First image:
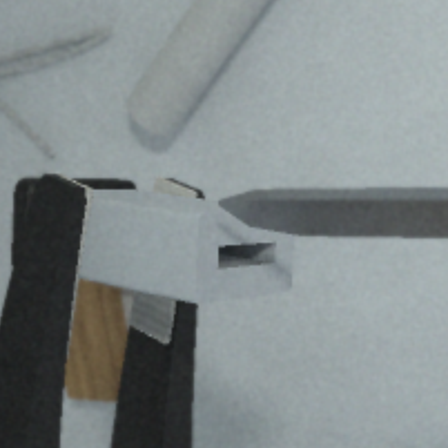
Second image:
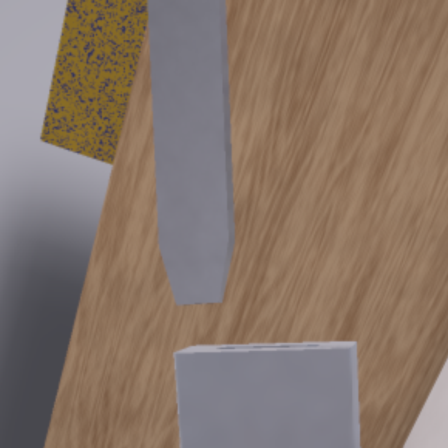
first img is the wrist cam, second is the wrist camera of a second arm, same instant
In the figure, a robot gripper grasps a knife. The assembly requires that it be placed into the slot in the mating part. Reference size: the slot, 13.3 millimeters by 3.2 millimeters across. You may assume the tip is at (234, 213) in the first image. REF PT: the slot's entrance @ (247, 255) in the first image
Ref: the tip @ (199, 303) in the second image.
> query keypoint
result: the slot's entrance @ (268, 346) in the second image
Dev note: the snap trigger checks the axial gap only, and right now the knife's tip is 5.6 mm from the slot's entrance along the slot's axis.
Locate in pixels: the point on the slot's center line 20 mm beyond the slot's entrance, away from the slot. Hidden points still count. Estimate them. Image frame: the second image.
(259, 188)

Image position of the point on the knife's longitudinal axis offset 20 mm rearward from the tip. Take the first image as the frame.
(355, 213)

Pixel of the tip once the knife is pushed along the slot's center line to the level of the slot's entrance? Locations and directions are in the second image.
(201, 345)

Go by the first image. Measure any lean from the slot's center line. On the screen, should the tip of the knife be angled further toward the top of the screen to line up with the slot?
Yes

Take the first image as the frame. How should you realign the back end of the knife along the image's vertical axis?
Tilt it down

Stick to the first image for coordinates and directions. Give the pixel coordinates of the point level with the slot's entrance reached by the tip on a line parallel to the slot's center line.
(204, 209)

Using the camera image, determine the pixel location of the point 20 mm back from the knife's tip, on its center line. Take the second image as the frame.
(192, 152)

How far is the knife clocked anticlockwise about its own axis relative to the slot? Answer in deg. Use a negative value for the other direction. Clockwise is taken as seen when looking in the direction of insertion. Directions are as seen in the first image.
-25

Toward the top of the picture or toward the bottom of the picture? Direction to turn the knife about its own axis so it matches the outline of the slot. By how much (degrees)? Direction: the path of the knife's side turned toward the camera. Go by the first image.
Down, 25°

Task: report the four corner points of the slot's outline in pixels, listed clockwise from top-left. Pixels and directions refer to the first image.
(218, 246), (276, 242), (274, 263), (217, 268)

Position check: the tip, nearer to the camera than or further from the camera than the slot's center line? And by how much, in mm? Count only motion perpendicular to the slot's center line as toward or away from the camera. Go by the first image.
Nearer, 11 mm

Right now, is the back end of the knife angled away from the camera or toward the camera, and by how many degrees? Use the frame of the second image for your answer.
Away from the camera, 6 degrees

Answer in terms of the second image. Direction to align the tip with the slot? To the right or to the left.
Right
